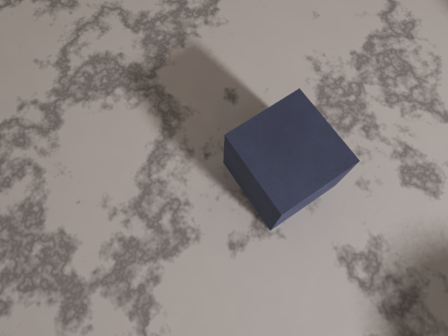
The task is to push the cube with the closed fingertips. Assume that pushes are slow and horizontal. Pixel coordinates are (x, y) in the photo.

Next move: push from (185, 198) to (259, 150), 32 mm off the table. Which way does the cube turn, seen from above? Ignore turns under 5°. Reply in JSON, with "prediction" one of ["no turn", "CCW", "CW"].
{"prediction": "CW"}

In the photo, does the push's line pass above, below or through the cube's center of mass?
Above it

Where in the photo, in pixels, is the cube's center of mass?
(284, 161)
